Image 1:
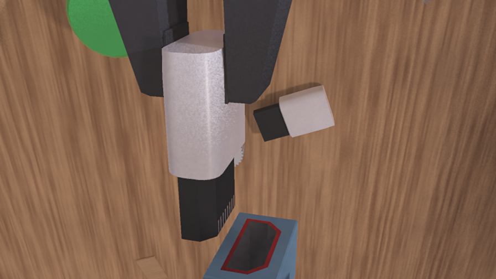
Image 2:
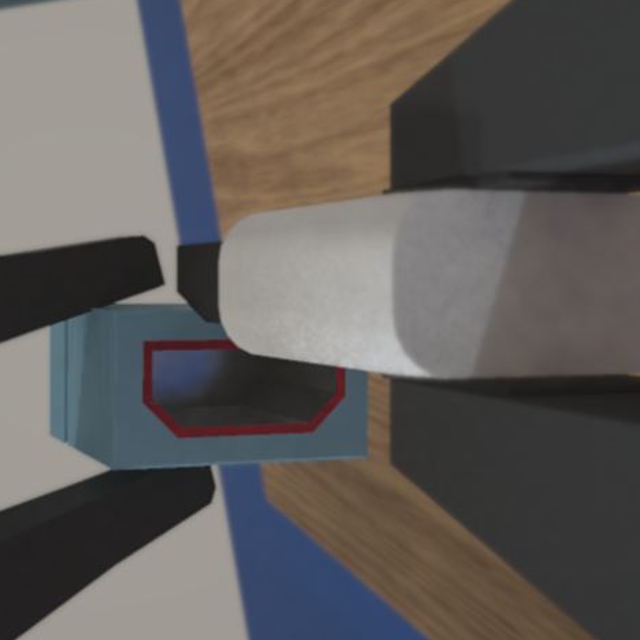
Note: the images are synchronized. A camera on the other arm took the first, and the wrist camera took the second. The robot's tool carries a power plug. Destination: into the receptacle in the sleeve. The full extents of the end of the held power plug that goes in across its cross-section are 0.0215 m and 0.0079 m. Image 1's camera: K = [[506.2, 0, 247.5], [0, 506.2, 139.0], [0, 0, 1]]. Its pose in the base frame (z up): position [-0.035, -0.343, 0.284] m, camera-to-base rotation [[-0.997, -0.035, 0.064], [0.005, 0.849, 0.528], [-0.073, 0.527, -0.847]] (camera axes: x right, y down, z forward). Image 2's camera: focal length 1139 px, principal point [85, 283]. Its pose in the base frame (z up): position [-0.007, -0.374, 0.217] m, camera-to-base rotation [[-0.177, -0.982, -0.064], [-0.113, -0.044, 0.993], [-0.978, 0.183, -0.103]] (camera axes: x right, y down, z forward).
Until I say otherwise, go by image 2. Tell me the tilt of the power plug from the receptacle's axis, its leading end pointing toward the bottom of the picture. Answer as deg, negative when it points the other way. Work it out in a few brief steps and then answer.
Leading end at [271, 283]
30 mm back along its center line: [433, 283]
If it were straight, that would be at [436, 288]
The difference has a component of 4.0 px toward the top of the picture
At about 12.56 px/mm, that's 4.0 / 12.56 = 0.3 mm
Its back end leans asin(0.3 / 30) = 1° that way, so its leading end points toward the bottom of the picture
Answer: 1

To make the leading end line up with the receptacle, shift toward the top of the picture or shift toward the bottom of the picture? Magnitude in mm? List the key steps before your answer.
Leading end at [271, 283], receptacle at [246, 387]
Gap along the axis ≈ 5.6 mm
Pushed straight in, it lands at [248, 283]
Its miss has a component of 103.4 px toward the top of the picture
Scale that way ≈ 9.13 px/mm
Offset = 103.4 / 9.13 = 11.3 mm
Answer: down, 11.3 mm

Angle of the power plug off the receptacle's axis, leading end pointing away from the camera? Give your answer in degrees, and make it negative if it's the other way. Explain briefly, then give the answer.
Leading end at [271, 283]
30 mm back along its center line: [433, 283]
If it were straight, that would be at [436, 288]
The difference has a component of 3.2 px nearer to the camera
At about 10.98 px/mm, that's 3.2 / 10.98 = 0.3 mm
Its back end leans asin(0.3 / 30) = 1° that way, so its leading end points further from the camera
Answer: 1
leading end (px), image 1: [211, 219]
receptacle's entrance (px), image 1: [254, 245]
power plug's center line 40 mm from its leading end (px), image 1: [206, 64]
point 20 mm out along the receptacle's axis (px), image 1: [255, 173]
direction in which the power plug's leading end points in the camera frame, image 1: [0.01, 0.93, 0.38]
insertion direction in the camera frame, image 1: [-0.01, 0.93, 0.37]
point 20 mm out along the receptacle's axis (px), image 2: [336, 408]
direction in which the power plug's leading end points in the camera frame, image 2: [-0.27, 0.00, 0.96]
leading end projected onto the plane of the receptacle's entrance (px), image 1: [212, 237]
